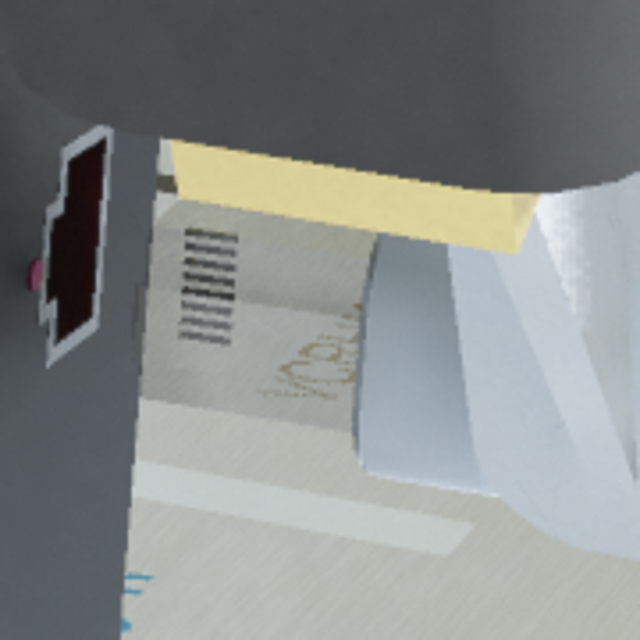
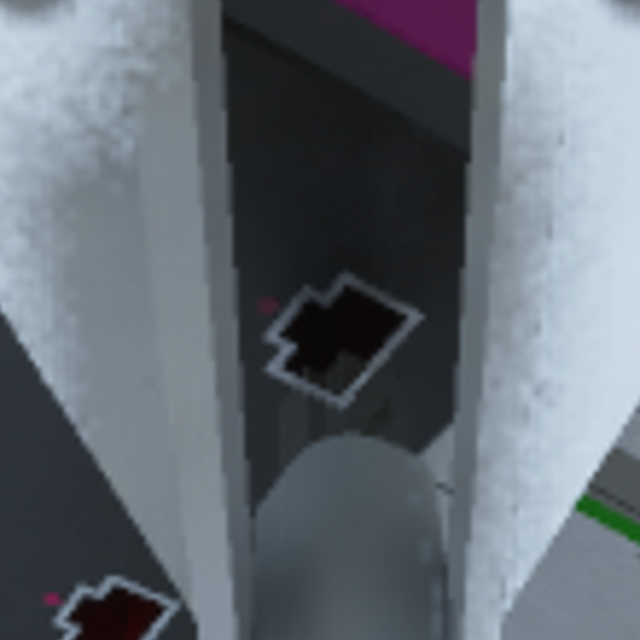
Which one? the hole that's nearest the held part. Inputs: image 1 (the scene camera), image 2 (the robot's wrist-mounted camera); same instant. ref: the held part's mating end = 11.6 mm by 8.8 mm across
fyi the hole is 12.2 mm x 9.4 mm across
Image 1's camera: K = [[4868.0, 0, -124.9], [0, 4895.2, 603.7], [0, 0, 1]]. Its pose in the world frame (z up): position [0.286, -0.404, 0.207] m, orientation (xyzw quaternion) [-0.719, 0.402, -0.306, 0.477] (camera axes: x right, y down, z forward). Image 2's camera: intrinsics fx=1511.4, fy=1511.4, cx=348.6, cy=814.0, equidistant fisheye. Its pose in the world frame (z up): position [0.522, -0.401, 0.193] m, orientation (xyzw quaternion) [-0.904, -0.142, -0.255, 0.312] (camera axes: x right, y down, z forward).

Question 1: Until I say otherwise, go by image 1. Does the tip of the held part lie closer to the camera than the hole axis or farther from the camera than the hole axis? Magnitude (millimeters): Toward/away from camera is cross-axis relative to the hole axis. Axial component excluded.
3 mm farther

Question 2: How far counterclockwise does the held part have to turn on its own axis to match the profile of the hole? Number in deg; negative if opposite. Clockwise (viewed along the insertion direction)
-2
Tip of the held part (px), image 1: [159, 296]
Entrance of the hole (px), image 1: [79, 240]
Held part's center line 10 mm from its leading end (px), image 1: [309, 319]
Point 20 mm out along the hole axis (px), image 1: [379, 292]
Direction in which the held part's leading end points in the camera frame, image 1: [-0.93, -0.17, 0.32]
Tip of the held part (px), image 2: [341, 403]
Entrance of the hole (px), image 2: [343, 342]
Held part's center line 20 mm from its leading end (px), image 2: [346, 544]
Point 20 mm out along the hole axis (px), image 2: [342, 473]
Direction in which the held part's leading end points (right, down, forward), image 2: [-0.03, -0.81, 0.59]
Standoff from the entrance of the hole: 5 mm
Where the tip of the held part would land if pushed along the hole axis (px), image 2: [341, 373]
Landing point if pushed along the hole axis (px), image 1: [86, 283]
